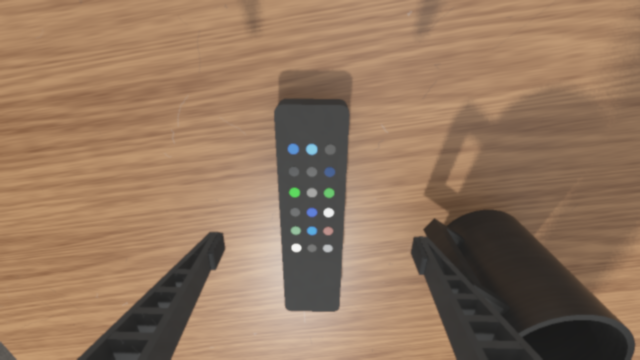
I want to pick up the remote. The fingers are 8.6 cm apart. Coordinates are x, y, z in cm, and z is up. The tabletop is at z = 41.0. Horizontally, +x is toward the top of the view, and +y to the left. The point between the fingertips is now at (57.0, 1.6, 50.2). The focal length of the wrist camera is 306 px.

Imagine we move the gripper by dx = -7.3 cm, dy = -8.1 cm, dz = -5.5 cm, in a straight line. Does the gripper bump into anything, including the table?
Yes.

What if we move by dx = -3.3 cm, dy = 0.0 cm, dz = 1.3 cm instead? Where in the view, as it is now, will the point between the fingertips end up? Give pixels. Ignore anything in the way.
(317, 315)

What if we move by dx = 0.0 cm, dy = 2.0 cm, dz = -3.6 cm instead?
(284, 202)

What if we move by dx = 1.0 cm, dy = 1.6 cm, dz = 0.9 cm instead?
(279, 237)

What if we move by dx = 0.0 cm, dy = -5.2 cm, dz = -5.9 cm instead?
(402, 185)
